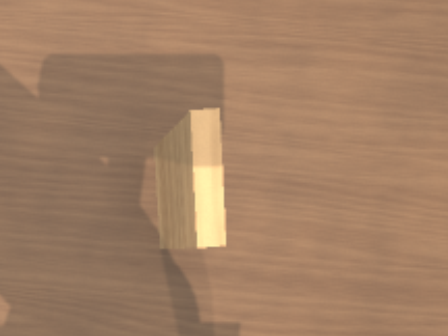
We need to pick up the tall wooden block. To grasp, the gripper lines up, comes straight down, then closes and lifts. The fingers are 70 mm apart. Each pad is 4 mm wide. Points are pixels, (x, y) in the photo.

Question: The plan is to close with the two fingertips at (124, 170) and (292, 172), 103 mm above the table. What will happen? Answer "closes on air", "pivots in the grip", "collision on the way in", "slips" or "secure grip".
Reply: closes on air
